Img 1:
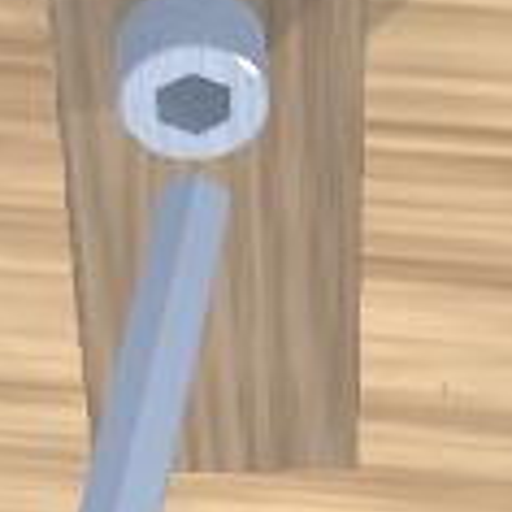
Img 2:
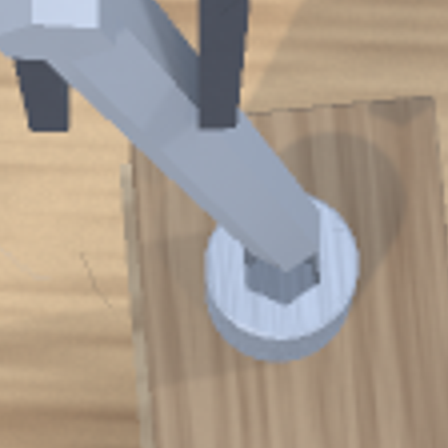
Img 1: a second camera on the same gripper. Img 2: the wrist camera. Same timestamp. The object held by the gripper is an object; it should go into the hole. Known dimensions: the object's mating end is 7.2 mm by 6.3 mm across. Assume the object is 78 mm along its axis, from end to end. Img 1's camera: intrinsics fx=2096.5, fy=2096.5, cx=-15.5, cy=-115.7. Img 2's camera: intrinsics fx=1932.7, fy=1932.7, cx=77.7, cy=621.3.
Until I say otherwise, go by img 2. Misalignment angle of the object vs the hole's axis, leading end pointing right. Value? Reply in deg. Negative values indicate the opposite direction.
11

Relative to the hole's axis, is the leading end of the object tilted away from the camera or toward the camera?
away
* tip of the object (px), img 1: (197, 195)
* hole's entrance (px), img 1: (193, 106)
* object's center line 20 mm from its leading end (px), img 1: (155, 369)
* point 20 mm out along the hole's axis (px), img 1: (200, 253)
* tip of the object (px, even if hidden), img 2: (286, 233)
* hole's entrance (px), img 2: (281, 263)
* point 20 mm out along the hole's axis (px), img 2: (289, 196)
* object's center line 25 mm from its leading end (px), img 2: (231, 173)
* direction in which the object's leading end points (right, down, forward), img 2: [0.28, 0.00, 0.96]
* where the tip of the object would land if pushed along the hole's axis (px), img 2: (282, 270)
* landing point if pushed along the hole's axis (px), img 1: (193, 111)

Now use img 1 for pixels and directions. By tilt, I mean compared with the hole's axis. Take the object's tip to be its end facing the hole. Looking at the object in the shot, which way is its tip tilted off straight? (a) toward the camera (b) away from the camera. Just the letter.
a

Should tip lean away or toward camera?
away
